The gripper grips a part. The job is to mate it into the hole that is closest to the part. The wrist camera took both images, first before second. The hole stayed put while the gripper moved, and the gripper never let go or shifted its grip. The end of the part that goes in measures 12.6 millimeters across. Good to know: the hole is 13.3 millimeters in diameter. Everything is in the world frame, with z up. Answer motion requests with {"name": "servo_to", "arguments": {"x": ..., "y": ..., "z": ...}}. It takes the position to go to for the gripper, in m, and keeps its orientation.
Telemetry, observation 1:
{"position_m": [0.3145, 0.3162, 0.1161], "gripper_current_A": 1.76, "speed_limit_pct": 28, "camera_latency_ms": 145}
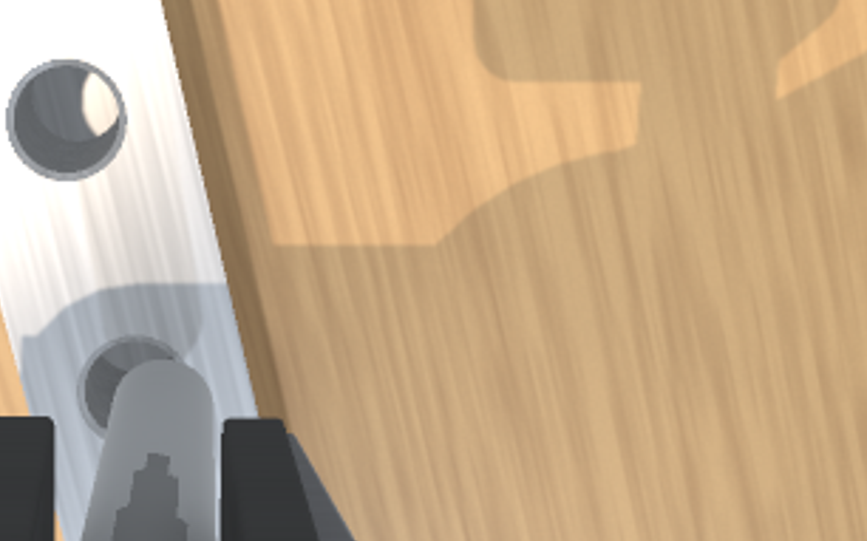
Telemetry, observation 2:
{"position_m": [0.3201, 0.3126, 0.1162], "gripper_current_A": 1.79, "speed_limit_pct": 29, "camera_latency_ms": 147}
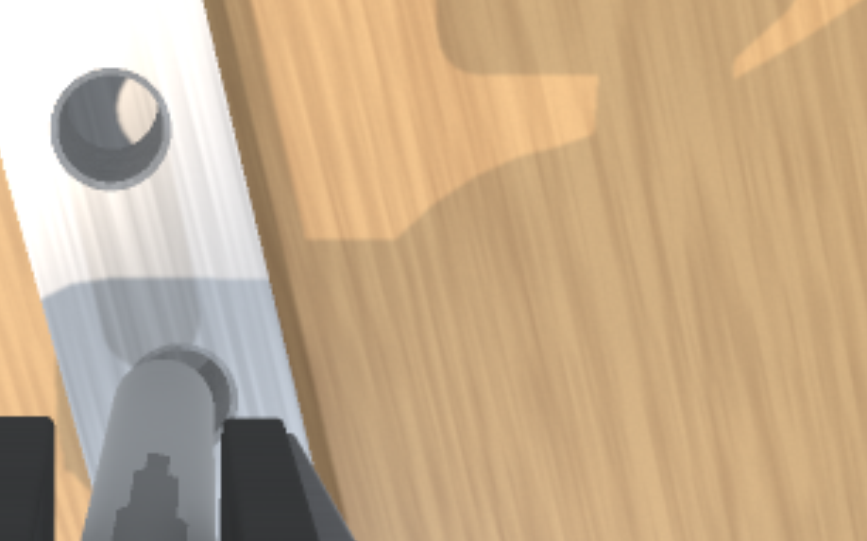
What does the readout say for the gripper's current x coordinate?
0.3201 m
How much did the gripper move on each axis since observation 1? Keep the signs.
[0.0056, -0.0036, 0.0001]
